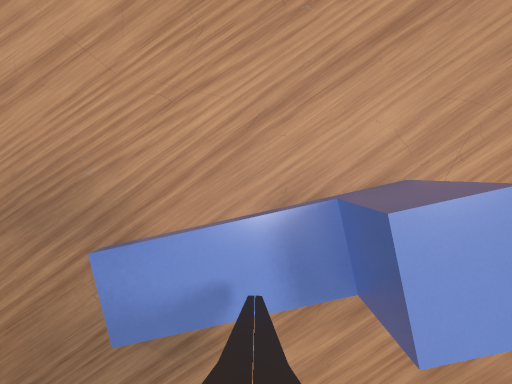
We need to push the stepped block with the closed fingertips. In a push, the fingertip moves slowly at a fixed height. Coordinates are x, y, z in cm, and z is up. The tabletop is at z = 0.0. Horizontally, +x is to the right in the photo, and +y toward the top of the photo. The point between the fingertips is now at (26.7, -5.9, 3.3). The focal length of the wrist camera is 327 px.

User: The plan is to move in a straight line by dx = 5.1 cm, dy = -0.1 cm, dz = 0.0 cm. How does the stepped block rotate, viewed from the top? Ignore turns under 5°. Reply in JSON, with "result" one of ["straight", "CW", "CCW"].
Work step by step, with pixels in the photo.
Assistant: The push goes from (254, 306) to (406, 308).
In the photo, it goes mostly right.
The center of mass is at (333, 258). Projected to the push's height, it's at (340, 266).
The push's line passes below the center of mass.
Pushing right, below the center of mass, turns it counterclockwise.
Answer: {"result": "CCW"}

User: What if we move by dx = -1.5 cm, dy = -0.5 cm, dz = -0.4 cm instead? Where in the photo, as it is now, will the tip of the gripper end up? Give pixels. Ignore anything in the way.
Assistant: (210, 314)

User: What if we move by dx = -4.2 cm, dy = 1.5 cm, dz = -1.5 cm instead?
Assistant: (145, 251)

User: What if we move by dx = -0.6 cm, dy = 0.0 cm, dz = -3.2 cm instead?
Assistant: (242, 276)

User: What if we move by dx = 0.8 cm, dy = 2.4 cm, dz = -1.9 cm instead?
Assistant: (276, 227)

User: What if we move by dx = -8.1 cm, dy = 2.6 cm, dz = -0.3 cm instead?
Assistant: (18, 229)
